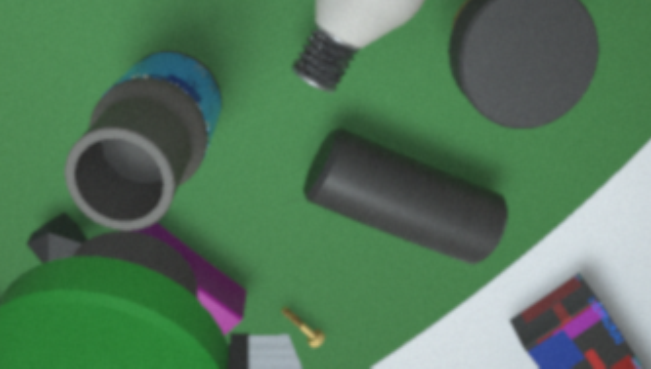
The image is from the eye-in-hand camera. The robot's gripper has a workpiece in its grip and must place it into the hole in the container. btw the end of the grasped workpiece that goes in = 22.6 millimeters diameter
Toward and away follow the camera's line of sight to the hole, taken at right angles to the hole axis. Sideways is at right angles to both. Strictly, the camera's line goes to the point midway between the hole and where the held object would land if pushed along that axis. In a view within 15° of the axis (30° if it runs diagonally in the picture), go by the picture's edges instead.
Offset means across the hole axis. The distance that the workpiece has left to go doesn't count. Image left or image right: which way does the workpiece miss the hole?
Image right
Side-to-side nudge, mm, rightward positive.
-11.9 mm
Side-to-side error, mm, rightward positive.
11.9 mm
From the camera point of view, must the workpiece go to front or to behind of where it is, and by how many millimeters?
To behind, 18.0 mm
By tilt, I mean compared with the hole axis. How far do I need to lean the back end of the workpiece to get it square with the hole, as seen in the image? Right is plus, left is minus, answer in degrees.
-2.8°
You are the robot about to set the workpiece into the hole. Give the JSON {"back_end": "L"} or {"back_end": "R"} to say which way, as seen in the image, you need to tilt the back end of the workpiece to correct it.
{"back_end": "L"}
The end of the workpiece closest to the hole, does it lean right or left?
It leans left.
